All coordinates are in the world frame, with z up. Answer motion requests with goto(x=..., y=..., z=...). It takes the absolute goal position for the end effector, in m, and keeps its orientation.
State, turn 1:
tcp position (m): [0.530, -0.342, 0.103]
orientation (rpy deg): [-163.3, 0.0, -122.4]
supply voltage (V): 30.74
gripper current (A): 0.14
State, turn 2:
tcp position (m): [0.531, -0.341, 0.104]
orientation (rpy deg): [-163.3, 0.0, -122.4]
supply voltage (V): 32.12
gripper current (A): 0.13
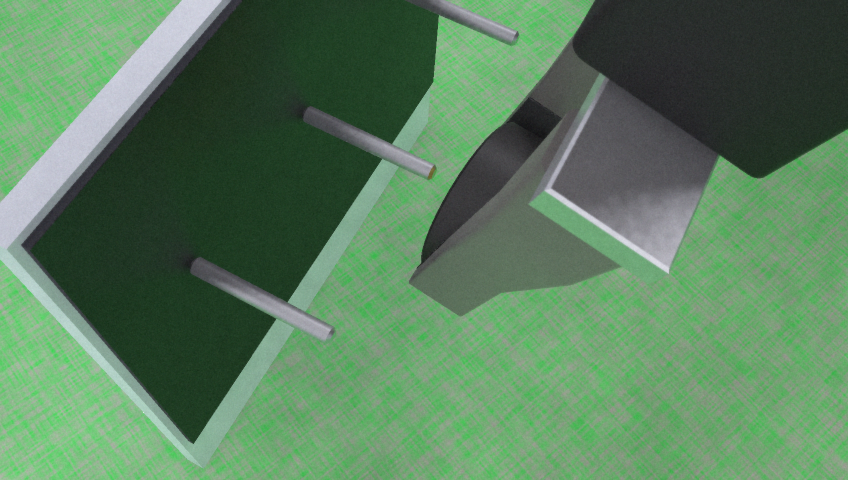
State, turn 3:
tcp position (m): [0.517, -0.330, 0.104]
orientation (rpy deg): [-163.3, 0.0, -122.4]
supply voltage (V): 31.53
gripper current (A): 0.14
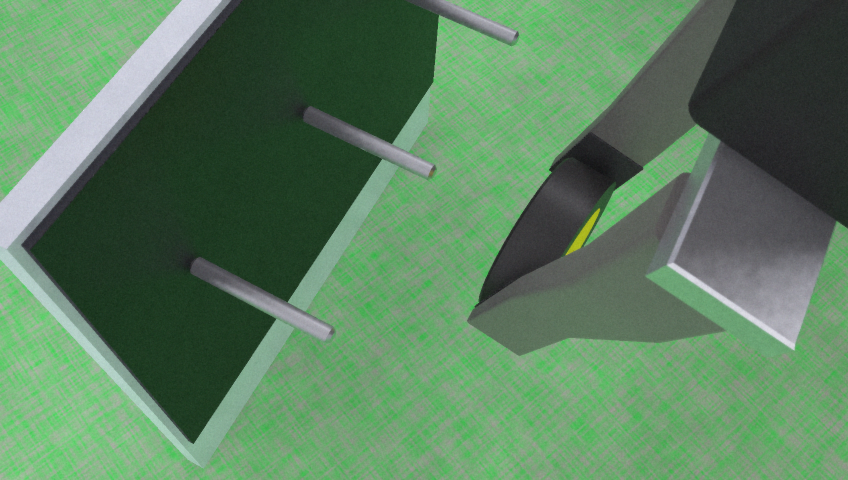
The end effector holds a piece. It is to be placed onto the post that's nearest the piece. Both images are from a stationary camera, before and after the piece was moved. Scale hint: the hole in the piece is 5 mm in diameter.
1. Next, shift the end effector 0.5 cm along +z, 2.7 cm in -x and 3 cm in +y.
goto(x=0.490, y=-0.300, z=0.109)

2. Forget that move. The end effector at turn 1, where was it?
[0.530, -0.342, 0.103]
